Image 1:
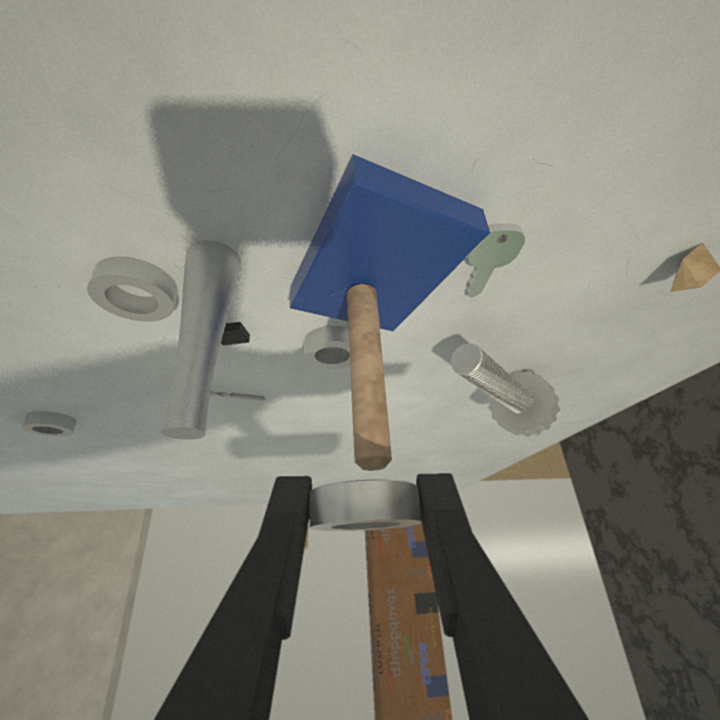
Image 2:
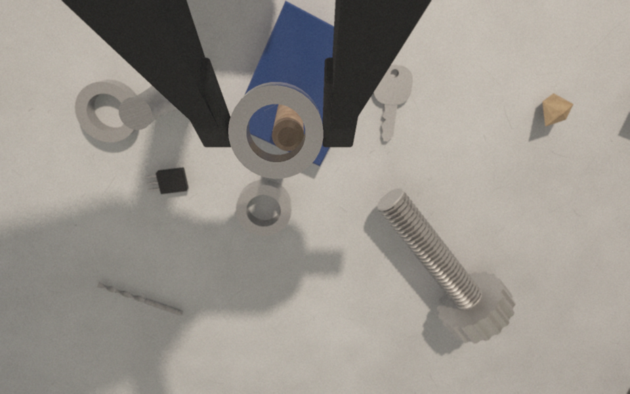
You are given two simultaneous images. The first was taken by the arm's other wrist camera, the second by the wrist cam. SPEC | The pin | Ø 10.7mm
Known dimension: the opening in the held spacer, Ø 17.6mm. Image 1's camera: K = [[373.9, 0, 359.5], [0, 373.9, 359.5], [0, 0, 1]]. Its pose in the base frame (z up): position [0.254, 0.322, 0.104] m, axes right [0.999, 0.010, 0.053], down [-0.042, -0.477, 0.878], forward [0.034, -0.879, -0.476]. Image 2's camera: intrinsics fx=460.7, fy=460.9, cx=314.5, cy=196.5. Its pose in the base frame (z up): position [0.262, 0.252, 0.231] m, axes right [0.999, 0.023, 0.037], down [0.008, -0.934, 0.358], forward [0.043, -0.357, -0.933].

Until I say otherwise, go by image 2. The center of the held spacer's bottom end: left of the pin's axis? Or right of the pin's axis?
Left
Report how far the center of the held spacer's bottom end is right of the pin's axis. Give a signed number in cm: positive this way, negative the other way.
-0.3
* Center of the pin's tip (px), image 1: (373, 468)
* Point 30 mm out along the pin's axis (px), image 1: (382, 593)
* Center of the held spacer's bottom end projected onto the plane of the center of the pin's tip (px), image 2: (278, 123)
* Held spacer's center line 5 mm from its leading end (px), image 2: (276, 131)
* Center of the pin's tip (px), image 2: (287, 137)
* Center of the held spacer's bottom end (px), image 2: (277, 127)
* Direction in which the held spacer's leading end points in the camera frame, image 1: [-0.05, -0.88, 0.48]
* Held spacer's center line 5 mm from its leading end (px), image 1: (364, 510)
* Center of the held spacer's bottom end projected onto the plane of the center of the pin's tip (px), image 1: (362, 465)
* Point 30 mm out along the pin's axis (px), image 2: (286, 163)
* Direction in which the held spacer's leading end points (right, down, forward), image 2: [-0.03, -0.35, 0.93]
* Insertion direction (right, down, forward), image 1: [-0.05, -0.88, 0.48]
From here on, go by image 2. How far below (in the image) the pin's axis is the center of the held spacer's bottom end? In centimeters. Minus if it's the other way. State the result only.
-0.5
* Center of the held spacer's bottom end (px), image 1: (363, 490)
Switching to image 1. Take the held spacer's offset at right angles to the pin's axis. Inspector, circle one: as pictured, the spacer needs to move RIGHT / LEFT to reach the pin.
Right
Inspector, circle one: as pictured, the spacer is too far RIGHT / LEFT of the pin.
Left
